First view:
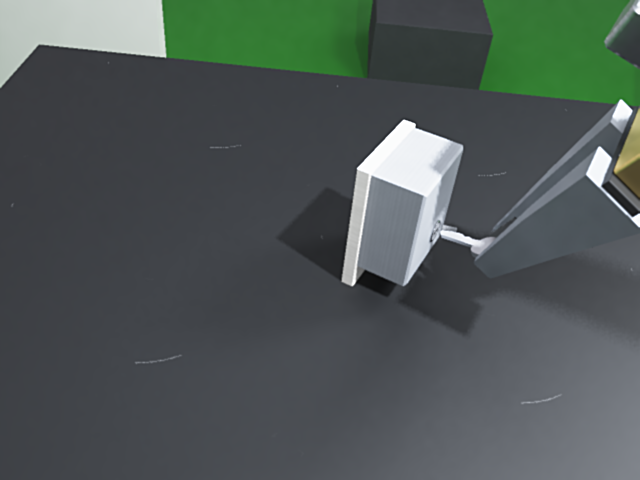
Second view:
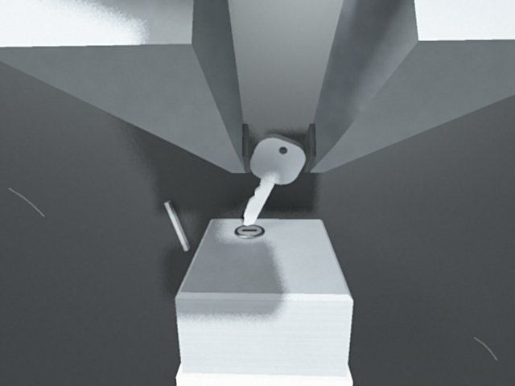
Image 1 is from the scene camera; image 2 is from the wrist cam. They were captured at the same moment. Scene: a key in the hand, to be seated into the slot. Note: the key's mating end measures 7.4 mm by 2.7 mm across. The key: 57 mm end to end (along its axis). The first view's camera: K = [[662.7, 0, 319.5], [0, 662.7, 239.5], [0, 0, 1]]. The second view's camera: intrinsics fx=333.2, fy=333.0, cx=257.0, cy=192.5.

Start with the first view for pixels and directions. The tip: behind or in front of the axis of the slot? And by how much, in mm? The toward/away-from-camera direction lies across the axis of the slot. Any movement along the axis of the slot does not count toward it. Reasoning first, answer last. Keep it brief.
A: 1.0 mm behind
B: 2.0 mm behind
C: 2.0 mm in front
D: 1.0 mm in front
The first view: tip at (441, 232), slot at (435, 231)
The second view: tip at (245, 223), slot at (249, 230)
Let g be the gap along the axis, d the offset away from the first view's camera, and s the offset downward in the first view
s ≈ -1.0 mm
In the first view it looks 4.3 mm out along the axis: 0.98 g + 0.18 d = 4.3
In the second view it looks -2.1 mm across the axis (right is positive): -0.72 d + 0.69 s = -2.1
Solving: g = 4.0 mm, d = 2.0 mm
Answer: B
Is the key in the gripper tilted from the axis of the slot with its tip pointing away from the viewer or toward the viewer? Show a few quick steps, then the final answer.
If it were straight, the key would be seen about 80° from end-on
It's seen about 49° from end-on
Its tail end leans 80 - 49 = 31° toward the viewer, so its tip points away from the viewer
Answer: Away
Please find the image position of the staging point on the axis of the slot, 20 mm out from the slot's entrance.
(461, 241)
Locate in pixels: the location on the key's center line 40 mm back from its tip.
(484, 246)
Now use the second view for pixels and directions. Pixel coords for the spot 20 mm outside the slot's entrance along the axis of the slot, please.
(248, 196)
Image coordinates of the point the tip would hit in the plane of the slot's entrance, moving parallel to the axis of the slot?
(245, 229)
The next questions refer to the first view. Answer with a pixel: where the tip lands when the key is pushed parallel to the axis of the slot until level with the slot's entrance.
(436, 230)
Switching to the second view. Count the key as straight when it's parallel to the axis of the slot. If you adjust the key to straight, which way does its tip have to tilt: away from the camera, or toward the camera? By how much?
Toward the camera, 25 degrees
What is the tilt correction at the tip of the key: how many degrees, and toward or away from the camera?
25° toward the camera
